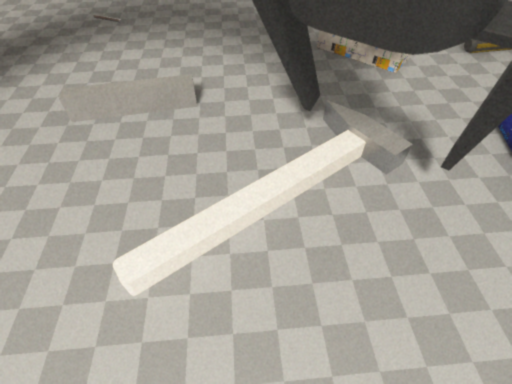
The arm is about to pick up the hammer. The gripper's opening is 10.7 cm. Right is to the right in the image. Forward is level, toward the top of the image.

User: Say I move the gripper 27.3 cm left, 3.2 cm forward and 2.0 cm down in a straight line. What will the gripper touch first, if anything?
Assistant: The plastic bar
